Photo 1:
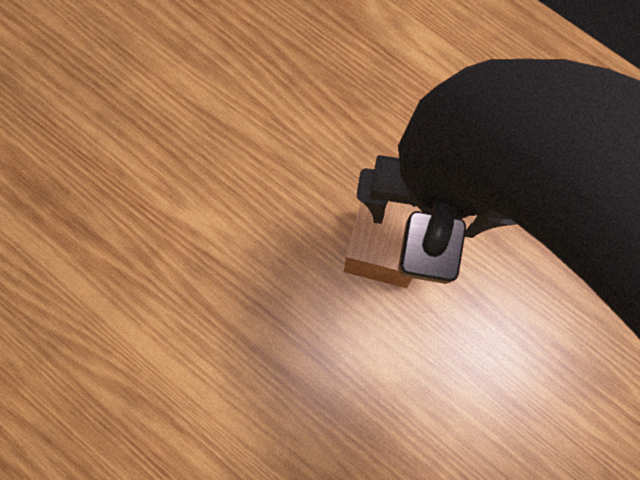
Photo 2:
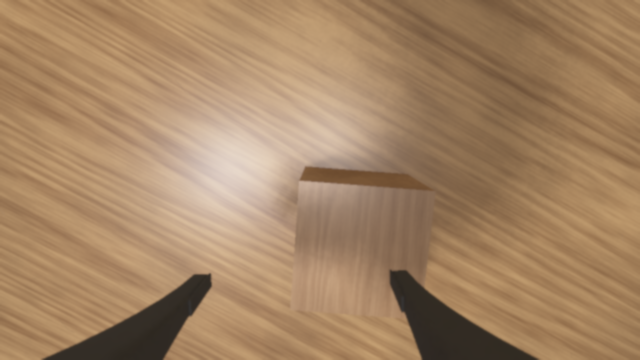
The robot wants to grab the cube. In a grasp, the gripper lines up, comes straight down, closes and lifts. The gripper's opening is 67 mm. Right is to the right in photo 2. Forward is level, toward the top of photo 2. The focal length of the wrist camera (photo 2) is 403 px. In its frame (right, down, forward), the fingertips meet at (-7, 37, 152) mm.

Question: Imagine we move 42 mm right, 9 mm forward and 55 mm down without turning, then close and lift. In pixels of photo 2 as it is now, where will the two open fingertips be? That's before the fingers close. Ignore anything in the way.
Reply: (323, 221) and (455, 218)

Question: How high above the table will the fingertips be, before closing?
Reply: 32 mm

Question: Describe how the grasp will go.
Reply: A finger hits the cube on the way in.

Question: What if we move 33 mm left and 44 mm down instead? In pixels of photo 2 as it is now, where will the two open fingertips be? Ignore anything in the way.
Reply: (168, 244) and (306, 241)

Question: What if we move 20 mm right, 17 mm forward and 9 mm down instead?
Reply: (267, 228) and (438, 224)
